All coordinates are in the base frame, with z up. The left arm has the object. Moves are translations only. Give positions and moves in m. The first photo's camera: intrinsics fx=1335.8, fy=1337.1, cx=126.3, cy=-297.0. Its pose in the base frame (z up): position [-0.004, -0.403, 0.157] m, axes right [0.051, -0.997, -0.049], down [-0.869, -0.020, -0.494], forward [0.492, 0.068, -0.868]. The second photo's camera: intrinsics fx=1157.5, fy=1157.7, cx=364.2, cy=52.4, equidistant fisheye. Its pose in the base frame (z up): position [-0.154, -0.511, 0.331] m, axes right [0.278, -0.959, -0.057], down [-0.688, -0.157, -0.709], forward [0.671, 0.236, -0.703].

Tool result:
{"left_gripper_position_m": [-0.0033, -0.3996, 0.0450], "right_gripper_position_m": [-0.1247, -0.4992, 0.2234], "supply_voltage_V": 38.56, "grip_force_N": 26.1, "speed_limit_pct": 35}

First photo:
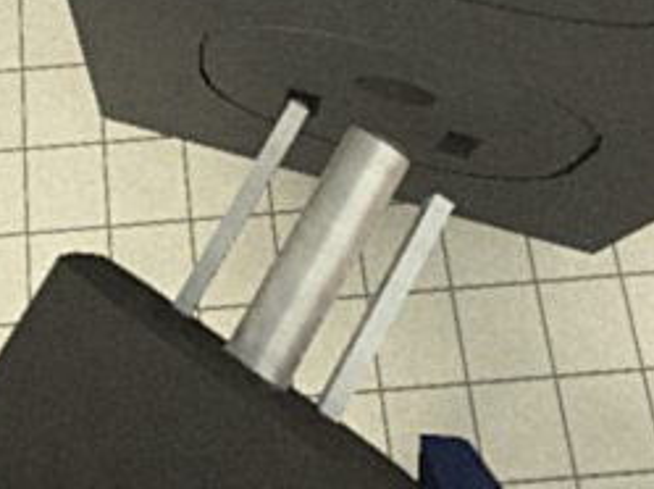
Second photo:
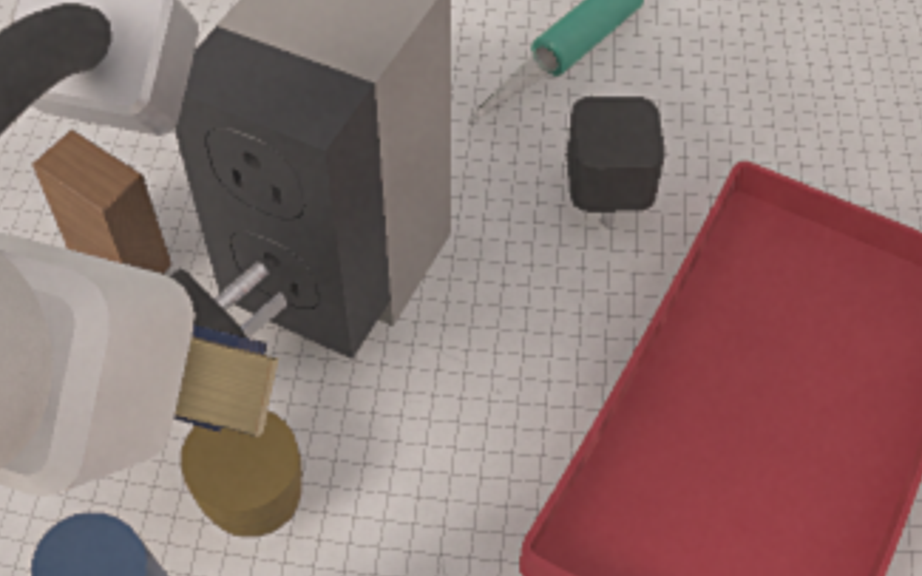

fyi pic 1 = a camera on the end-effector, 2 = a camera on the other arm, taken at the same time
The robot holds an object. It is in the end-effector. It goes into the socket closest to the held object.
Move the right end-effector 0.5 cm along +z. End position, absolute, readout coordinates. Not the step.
[-0.1247, -0.4992, 0.2284]
